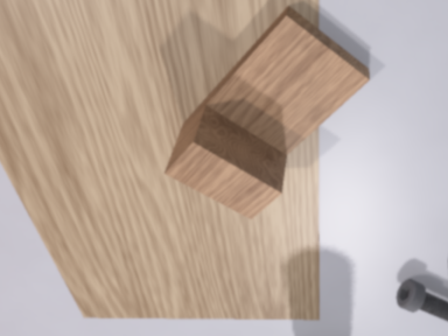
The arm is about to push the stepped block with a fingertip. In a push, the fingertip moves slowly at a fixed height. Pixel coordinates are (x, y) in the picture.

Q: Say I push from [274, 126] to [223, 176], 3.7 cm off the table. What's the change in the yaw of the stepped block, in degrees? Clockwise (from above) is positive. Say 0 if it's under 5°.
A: 0
